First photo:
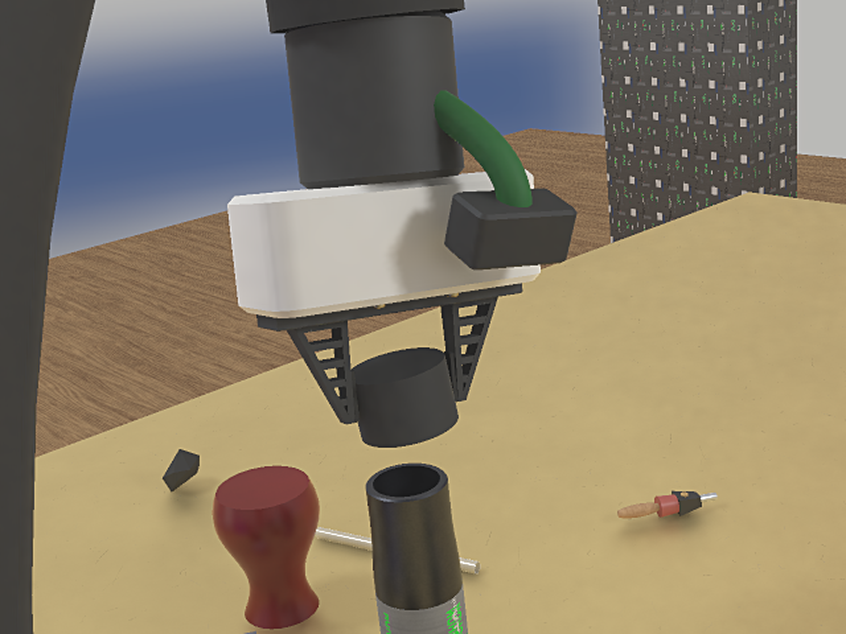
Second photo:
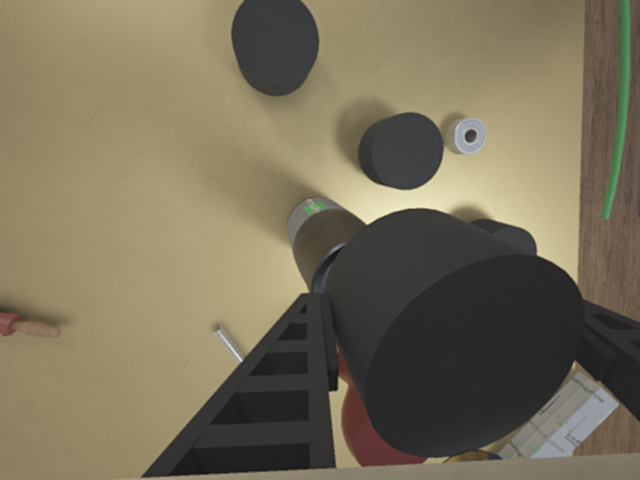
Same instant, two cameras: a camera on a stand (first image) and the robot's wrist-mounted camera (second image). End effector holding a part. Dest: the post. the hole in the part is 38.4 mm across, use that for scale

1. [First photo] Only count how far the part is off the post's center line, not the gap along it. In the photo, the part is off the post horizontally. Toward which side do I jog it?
The left side
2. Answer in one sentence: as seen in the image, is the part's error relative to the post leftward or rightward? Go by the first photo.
Its error is rightward.
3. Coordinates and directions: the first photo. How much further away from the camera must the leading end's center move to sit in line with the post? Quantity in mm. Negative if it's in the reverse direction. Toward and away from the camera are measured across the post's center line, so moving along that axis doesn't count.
11.9
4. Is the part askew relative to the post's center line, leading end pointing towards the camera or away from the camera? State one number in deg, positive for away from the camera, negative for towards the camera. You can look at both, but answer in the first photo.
-4
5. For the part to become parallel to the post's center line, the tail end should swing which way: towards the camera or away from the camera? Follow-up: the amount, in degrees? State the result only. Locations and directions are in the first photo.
4° towards
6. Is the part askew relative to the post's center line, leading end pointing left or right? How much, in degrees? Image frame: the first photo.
6° right
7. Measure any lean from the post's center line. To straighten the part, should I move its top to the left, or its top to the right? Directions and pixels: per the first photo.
Top to the right
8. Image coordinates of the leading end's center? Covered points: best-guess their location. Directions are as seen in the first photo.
[410, 427]
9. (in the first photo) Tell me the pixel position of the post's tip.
[406, 480]
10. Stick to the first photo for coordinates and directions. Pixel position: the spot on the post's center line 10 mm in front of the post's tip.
[404, 460]
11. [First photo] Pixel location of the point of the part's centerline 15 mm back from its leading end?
[402, 394]
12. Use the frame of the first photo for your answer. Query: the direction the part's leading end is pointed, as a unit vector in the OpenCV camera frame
[0.22, 0.94, 0.25]
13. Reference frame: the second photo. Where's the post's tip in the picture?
[363, 289]
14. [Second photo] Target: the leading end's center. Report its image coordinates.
[405, 289]
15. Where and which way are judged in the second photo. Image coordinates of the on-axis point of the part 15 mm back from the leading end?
[438, 323]
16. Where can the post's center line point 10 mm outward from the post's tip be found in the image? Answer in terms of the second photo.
[372, 301]
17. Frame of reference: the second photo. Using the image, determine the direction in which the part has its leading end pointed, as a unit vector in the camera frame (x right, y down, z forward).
[-0.23, -0.34, 0.91]
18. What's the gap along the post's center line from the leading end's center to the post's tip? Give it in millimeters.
30.9 mm
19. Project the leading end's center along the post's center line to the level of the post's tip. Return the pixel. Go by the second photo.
[368, 254]
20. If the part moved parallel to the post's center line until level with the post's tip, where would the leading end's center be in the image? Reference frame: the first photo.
[417, 492]
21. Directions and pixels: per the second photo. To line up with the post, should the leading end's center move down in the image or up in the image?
down
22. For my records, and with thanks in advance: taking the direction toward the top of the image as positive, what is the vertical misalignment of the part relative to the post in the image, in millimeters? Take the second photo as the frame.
+12.6 mm
